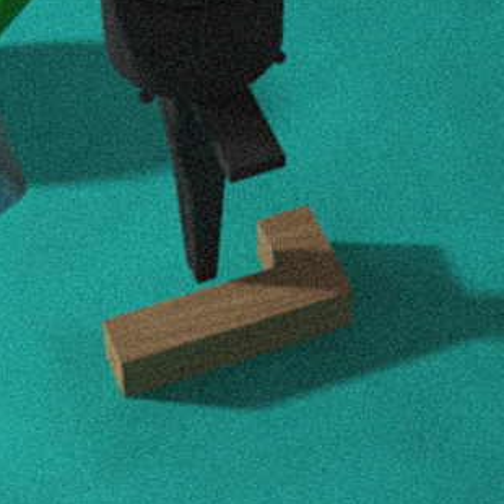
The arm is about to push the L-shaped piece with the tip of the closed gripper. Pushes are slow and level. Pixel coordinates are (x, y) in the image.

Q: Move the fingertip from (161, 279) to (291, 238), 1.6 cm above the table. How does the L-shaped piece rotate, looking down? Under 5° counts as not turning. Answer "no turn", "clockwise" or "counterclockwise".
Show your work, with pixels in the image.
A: In the image, it goes mostly right.
The center of mass is at (241, 308). Projected to the push's height, it's at (241, 299).
The push's line passes above the center of mass.
Pushing right, above the center of mass, turns it clockwise.
Answer: clockwise
